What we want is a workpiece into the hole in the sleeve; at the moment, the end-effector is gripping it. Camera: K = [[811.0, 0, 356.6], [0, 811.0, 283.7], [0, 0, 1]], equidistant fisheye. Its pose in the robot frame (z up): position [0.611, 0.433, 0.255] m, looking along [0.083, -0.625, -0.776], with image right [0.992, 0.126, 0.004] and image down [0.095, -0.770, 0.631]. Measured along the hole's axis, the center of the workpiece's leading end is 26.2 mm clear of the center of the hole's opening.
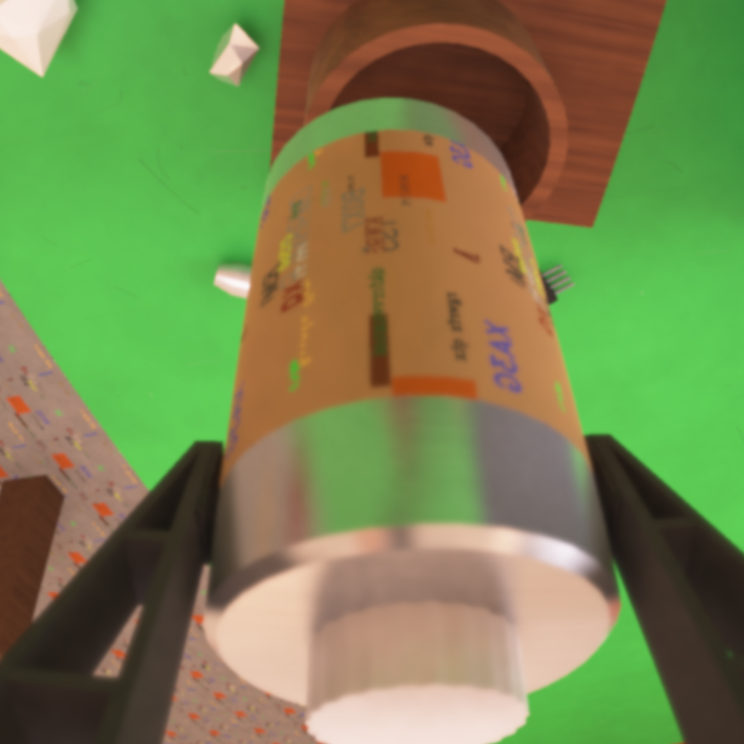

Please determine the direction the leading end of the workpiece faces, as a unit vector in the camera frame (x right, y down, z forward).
[0.00, -0.63, 0.78]
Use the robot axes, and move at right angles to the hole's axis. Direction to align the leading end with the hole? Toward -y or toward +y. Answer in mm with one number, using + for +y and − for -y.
3.2
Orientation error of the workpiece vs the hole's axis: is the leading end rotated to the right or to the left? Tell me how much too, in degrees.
0 deg
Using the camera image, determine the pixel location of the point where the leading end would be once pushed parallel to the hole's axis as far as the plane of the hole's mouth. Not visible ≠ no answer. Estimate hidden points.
(385, 153)
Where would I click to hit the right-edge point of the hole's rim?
(550, 137)
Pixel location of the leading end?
(388, 206)
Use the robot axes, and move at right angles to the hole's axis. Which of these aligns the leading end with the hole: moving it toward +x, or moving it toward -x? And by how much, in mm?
13.7 mm +x
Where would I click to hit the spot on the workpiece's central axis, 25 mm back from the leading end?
(392, 270)
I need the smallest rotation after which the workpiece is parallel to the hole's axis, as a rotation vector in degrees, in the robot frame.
[0, 0, 0]
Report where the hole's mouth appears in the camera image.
(437, 149)
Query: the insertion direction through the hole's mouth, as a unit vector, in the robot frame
[0.00, 0.00, -1.00]
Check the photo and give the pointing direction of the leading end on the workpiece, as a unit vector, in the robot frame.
[0.00, 0.00, -1.00]
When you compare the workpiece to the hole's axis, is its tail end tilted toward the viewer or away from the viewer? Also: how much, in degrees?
0 deg
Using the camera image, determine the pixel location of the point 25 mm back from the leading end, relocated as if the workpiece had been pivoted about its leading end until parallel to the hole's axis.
(392, 270)
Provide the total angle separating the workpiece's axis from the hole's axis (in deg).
0
